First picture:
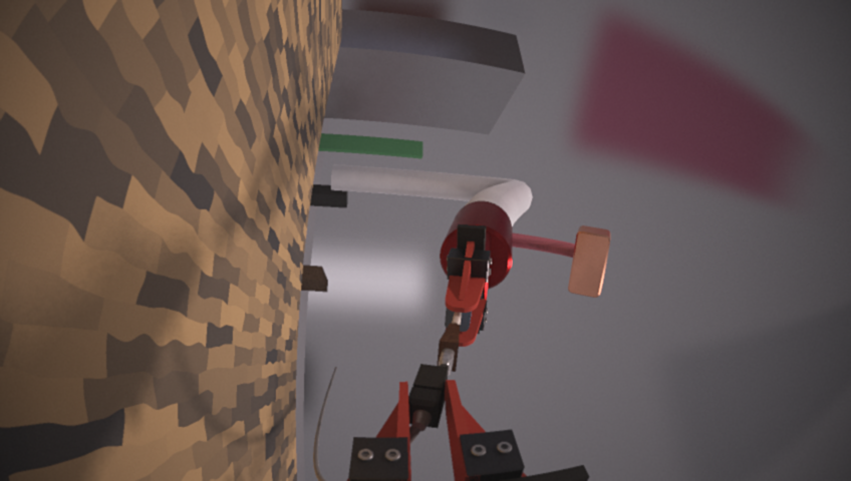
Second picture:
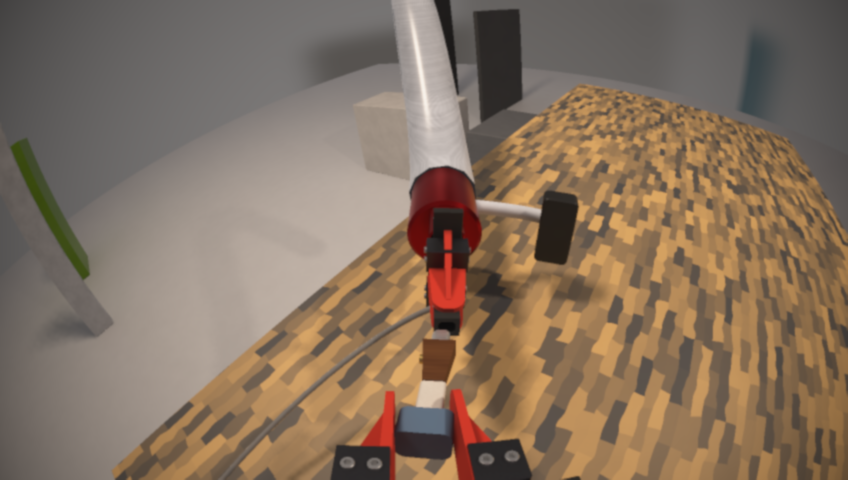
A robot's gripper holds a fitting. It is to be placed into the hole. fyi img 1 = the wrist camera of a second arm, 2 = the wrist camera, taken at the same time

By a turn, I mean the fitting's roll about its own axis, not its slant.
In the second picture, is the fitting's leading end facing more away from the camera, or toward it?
away
